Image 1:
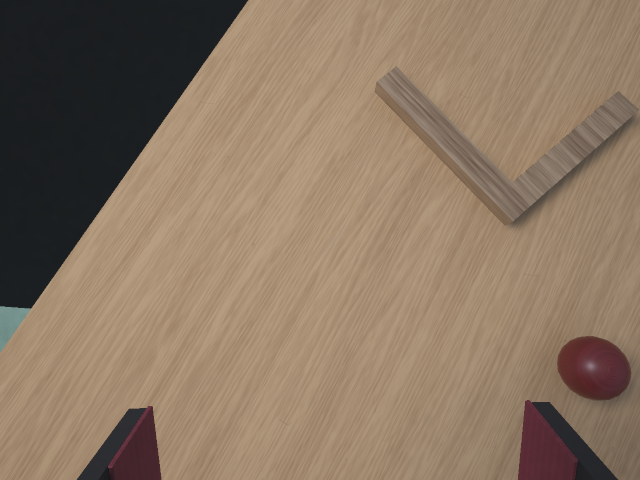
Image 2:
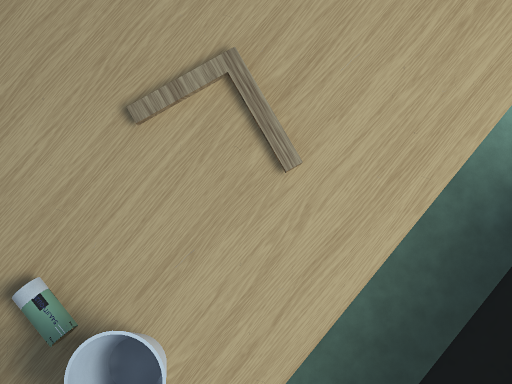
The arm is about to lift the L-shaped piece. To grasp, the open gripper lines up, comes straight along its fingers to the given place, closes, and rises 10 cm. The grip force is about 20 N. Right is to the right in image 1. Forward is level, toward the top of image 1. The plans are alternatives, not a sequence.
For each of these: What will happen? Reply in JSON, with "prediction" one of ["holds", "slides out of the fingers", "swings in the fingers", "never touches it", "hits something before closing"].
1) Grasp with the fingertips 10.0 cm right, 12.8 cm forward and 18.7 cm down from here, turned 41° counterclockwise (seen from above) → {"prediction": "holds"}
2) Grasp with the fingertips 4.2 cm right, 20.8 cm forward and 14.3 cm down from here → {"prediction": "never touches it"}
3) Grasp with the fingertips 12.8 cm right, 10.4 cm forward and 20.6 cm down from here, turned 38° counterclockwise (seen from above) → {"prediction": "hits something before closing"}
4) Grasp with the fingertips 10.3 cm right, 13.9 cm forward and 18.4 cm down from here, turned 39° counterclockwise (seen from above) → {"prediction": "holds"}
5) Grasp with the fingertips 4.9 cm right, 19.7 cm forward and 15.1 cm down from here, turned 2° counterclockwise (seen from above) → {"prediction": "never touches it"}
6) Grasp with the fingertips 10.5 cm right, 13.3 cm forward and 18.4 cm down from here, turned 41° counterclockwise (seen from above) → {"prediction": "holds"}
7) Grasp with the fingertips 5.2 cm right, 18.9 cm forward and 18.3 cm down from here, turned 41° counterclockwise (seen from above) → {"prediction": "holds"}
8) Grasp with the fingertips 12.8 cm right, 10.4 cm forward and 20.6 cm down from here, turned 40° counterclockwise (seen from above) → {"prediction": "hits something before closing"}
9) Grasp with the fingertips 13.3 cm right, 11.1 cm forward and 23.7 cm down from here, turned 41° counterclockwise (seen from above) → {"prediction": "hits something before closing"}
